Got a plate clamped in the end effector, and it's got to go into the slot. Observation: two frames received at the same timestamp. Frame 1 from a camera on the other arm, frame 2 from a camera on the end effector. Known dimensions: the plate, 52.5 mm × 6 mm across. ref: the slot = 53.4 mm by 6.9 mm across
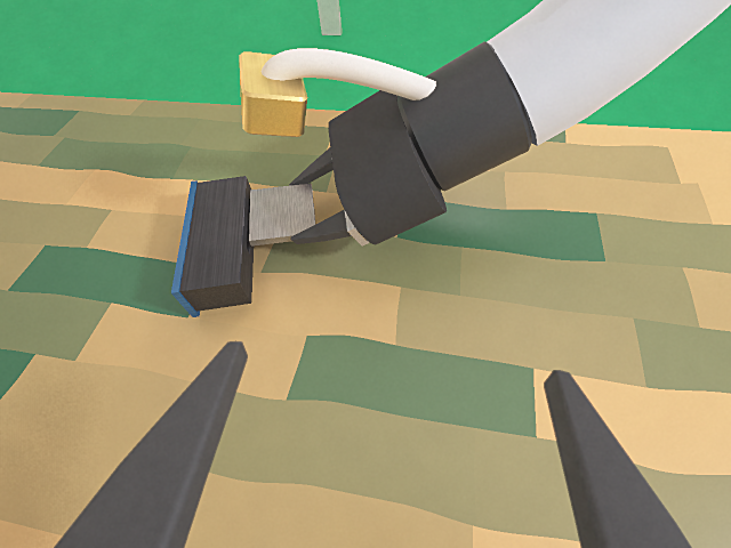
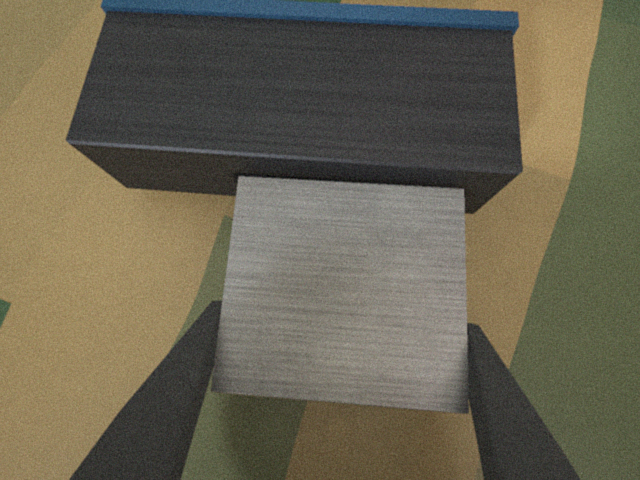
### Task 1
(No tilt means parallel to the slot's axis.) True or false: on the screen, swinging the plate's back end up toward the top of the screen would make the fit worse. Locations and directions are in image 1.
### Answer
False

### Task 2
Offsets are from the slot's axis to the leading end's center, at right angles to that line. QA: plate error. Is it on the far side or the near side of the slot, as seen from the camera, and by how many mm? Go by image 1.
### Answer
Near side, 1.8 mm

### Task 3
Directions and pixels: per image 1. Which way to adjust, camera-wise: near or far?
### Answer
Far.

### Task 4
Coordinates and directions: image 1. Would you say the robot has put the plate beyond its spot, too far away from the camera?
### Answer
No

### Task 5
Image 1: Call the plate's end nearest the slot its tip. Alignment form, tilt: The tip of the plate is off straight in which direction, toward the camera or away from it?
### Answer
The tip is off straight by 3° toward the camera.

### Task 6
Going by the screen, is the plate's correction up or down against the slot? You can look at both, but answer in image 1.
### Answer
The correction is down on the screen.

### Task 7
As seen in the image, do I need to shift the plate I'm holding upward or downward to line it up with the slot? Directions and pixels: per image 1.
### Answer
downward
